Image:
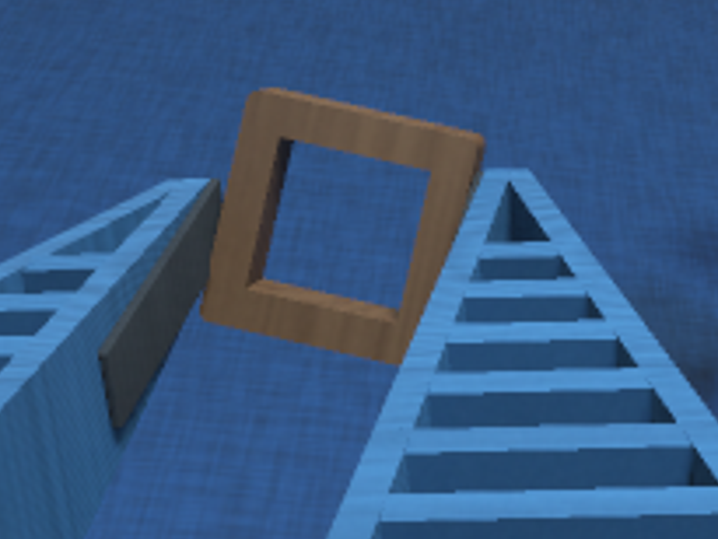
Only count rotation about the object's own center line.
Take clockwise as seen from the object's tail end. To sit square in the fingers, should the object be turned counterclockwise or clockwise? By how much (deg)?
counterclockwise, 14.3 degrees

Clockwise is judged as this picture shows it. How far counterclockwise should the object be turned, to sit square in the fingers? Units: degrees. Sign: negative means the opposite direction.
14.3

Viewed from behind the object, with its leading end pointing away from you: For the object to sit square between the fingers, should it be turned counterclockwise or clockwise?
counterclockwise

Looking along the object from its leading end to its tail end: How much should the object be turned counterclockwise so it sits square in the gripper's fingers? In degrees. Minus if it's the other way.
-14.3
